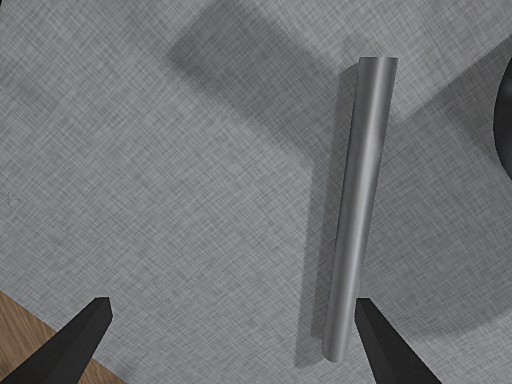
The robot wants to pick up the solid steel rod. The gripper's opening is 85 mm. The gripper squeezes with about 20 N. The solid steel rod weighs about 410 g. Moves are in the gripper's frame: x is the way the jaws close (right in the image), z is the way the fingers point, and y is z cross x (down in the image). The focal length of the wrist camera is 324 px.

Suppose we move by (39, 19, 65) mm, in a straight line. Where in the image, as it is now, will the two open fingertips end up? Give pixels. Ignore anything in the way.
(236, 254) and (390, 254)

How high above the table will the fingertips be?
30 mm

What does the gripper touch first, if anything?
Nothing

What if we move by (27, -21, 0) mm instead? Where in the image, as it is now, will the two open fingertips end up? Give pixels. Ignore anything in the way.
(183, 255) and (446, 256)

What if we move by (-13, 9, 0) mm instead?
(78, 326) and (315, 327)

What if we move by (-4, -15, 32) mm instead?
(128, 228) and (329, 228)

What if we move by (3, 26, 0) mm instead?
(131, 362) and (357, 363)
